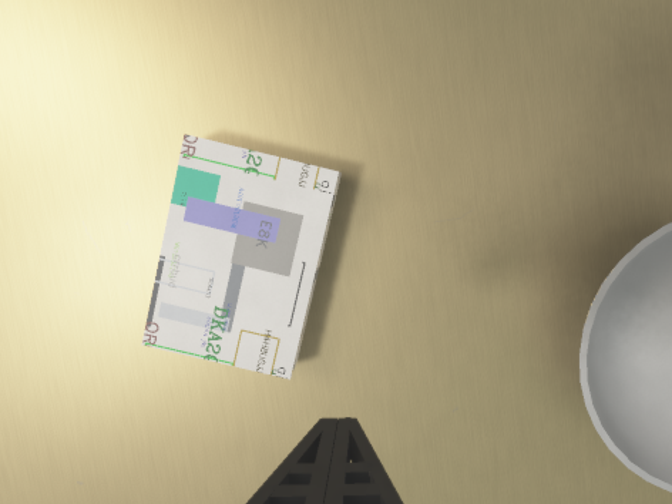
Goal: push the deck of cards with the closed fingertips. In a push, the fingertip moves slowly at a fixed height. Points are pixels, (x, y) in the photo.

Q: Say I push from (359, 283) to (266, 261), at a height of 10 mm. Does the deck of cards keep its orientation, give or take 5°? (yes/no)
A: yes
